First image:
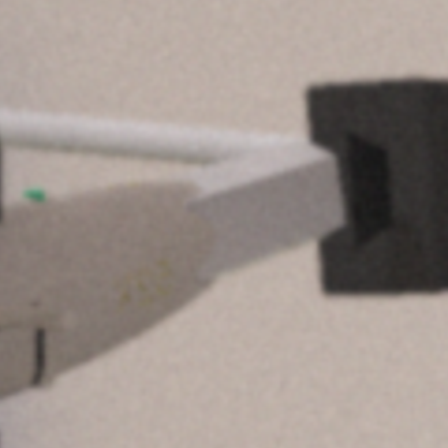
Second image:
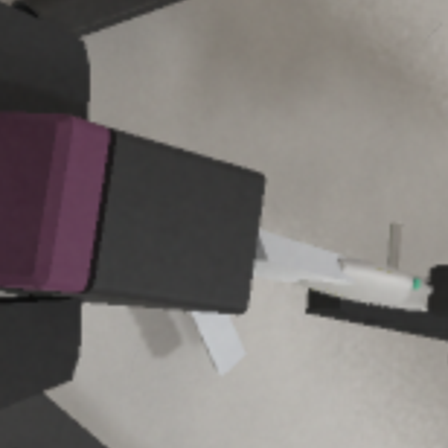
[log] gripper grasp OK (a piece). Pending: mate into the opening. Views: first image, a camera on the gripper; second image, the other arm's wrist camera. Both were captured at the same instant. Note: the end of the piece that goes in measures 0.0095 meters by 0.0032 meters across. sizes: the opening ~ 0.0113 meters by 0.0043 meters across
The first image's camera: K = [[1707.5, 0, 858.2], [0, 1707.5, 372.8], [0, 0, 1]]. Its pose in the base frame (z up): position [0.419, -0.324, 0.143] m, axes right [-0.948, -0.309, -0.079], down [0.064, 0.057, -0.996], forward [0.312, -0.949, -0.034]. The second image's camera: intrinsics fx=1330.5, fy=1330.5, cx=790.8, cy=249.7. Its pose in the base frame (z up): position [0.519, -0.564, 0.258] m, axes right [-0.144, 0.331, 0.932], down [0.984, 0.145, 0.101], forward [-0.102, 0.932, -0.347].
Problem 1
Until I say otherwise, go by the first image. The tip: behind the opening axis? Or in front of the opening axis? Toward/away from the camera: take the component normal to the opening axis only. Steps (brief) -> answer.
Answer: The first image: tip at (325, 189), opening at (370, 189)
The second image: tip at (226, 244), opening at (168, 238)
Let g be the gap along the axis, d the offset away from the first image's camera, and s the offset downward in the first image
s ≈ -0.1 mm
In the first image it looks 3.9 mm out along the axis: 0.55 g + 0.83 d = 3.9
In the second image it looks -0.6 mm across the axis (down is positive): 0.99 d + 0.13 s = -0.6
Solving: g = 8.0 mm, d = -0.6 mm
Answer: in front
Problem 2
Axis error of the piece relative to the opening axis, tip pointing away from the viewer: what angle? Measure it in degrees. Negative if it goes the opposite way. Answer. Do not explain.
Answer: 0
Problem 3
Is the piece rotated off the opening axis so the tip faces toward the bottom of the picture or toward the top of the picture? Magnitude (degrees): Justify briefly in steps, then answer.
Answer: Tip at (325, 189)
30 mm back along its center line: (93, 270)
If it were straight, that would be at (84, 198)
The difference has a component of 72.8 px toward the bottom of the picture
At about 13.44 px/mm, that's 72.8 / 13.44 = 5.4 mm
Its back end leans asin(5.4 / 30) = 10° that way, so its tip points toward the top of the picture
Answer: up, 10°
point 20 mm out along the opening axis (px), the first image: (234, 194)
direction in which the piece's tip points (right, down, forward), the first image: [0.30, -0.30, 0.91]
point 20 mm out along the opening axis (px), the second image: (299, 265)
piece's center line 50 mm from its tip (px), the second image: (411, 294)
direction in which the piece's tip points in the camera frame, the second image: [-0.09, -0.14, -0.99]
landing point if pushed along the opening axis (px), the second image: (169, 232)
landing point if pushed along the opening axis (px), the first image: (375, 187)
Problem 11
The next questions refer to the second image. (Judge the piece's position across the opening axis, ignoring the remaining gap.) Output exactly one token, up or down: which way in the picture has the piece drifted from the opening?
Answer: up
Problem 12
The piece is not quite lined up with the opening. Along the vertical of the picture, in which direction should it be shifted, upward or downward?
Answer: Downward
